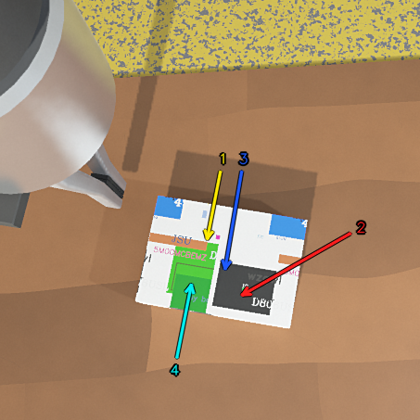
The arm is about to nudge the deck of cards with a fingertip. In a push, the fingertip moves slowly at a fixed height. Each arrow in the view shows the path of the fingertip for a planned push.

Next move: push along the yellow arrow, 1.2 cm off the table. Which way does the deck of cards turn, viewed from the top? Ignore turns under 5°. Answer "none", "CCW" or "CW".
CCW
